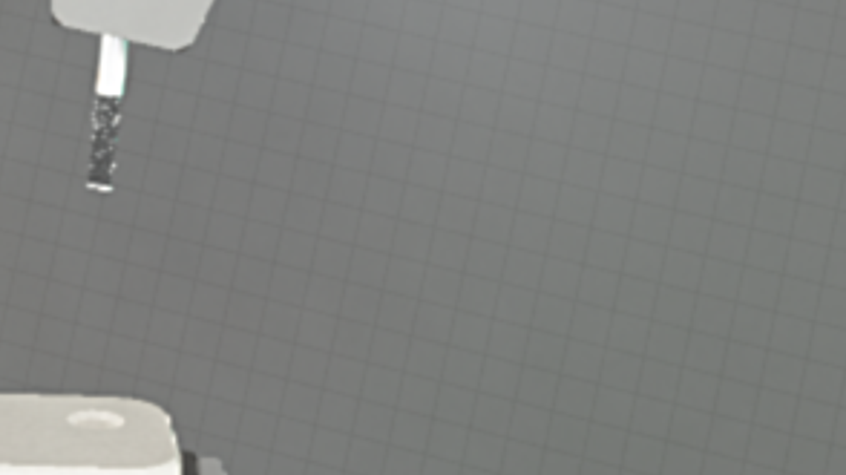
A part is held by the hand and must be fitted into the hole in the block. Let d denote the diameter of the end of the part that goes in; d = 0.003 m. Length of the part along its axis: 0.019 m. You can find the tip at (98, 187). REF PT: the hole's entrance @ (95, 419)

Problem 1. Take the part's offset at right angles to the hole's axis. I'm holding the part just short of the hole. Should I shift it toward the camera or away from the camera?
I should shift it away from the camera.

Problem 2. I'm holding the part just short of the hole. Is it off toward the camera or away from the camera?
It's off toward the camera.

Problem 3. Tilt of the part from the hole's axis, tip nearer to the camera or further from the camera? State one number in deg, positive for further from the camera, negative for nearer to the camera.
-6

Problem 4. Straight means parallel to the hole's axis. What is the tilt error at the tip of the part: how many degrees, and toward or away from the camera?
6° toward the camera

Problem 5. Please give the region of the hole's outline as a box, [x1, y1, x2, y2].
[74, 412, 117, 426]

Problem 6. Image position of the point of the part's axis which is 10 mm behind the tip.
(109, 90)

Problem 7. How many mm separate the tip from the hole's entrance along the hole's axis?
23.4 mm

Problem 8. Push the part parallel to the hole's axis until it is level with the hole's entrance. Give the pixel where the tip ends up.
(90, 425)

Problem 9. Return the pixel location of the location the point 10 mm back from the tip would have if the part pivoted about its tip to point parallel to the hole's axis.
(102, 89)

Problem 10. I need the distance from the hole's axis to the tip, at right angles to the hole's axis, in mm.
1.9 mm
